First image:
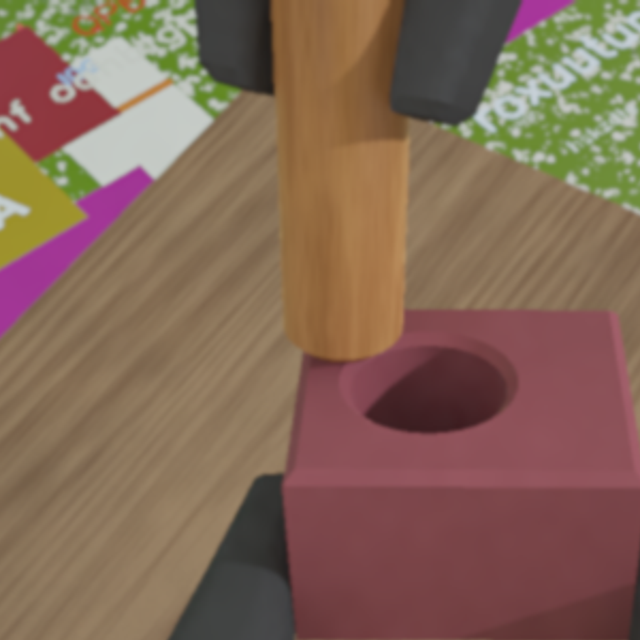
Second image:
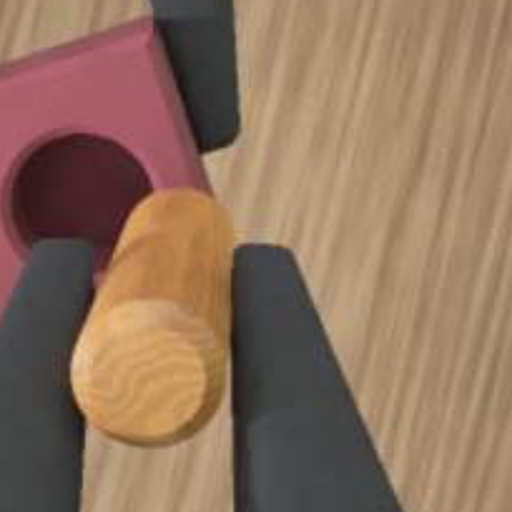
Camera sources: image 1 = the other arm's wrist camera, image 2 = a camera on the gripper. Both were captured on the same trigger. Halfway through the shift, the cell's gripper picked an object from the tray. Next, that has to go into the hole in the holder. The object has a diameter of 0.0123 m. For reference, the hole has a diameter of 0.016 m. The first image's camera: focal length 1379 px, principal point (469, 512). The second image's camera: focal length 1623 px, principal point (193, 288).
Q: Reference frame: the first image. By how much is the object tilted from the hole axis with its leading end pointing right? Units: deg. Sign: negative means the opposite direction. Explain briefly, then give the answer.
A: Leading end at (342, 337)
30 mm back along its center line: (343, 61)
If it were straight, that would be at (328, 56)
The difference has a component of 15.1 px right
At about 11.14 px/mm, that's 15.1 / 11.14 = 1.4 mm
Its tail end leans asin(1.4 / 30) = 3° that way, so its leading end points left
Final answer: -3
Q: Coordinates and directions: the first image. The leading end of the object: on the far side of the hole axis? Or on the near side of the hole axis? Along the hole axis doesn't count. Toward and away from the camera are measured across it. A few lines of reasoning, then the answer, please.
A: The first image: leading end at (342, 337), hole at (428, 380)
The second image: leading end at (180, 240), hole at (82, 206)
Let g be the gap along the axis, d the offset away from the first image's camera, and s the offset to the right in the first image
s ≈ -8.7 mm
In the first image it looks 4.5 mm out along the axis: 0.82 g + 0.57 d + 0.02 s = 4.5
In the second image it looks 1.0 mm out along the axis: 0.21 g + 0.79 d + 0.57 s = 1.0
Solving: g = 0.6 mm, d = 7.4 mm
Final answer: Far side
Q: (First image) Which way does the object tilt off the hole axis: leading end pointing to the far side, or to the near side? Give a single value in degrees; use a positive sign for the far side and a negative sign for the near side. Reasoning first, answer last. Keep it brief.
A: If it were straight, the object would be seen about 57° from end-on
It's seen about 55° from end-on
Its tail end leans 57 - 55 = 2° to the near side, so its leading end points to the far side
Final answer: 2
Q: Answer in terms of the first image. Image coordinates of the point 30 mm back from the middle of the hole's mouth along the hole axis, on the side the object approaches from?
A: (427, 94)
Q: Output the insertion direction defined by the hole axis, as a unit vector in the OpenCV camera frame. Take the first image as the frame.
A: [-0.01, 0.77, 0.64]
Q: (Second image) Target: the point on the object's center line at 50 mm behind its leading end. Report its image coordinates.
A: (149, 370)
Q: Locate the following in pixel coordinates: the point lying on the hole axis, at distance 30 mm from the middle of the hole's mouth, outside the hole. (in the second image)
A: (65, 275)
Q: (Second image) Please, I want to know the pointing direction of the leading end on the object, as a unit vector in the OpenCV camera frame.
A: [0.04, -0.24, 0.97]
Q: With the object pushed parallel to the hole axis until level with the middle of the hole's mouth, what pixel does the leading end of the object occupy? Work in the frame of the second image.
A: (180, 239)
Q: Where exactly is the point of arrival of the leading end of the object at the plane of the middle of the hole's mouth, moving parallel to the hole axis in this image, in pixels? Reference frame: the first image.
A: (343, 342)
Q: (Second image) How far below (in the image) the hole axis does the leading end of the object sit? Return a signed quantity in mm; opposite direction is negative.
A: 3.6
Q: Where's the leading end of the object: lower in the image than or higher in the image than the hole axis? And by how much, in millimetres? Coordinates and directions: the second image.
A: Lower, 3.6 mm
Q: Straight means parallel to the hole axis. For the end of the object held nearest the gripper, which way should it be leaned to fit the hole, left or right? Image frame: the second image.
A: right
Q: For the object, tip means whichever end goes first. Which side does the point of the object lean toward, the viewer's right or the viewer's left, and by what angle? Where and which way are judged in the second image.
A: The viewer's right, 3°
